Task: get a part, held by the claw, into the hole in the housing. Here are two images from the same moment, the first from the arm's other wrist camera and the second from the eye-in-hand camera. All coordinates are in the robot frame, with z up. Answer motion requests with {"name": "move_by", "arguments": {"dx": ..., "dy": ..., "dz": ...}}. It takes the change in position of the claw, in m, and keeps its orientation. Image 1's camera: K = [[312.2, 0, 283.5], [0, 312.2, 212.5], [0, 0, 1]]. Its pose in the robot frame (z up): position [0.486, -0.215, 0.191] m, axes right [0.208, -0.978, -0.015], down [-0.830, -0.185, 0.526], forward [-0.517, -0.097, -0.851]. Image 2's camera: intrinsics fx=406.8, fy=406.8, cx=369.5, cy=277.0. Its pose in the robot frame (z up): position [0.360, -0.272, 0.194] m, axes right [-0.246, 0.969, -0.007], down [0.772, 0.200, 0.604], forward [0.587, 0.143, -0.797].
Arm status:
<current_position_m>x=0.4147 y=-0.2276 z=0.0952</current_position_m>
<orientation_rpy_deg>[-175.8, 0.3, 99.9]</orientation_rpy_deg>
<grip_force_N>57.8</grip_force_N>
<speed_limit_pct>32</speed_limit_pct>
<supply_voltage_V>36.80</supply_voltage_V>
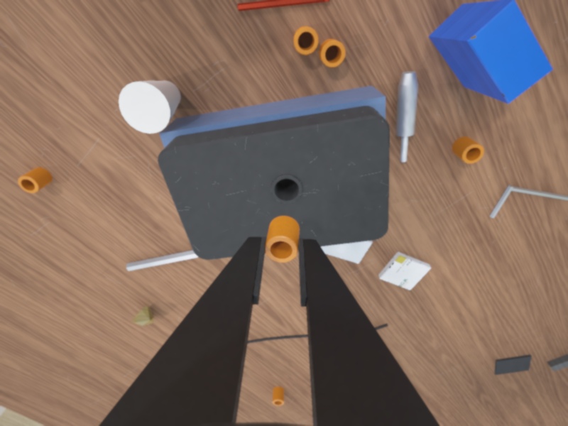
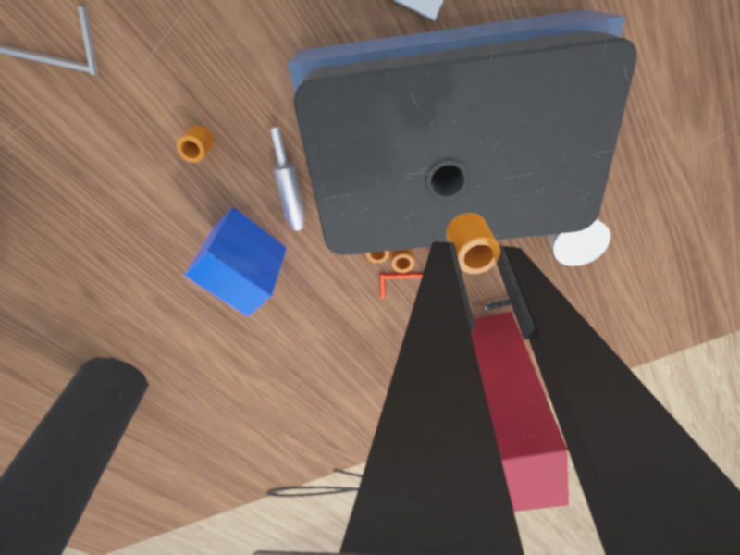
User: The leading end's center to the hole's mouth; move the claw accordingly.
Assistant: {"name": "move_by", "arguments": {"dx": -0.0004, "dy": -0.0008, "dz": -0.0353}}
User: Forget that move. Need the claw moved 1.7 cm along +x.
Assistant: {"name": "move_by", "arguments": {"dx": 0.0170, "dy": 0.0000, "dz": 0.0000}}
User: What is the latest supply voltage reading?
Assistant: 36.80 V
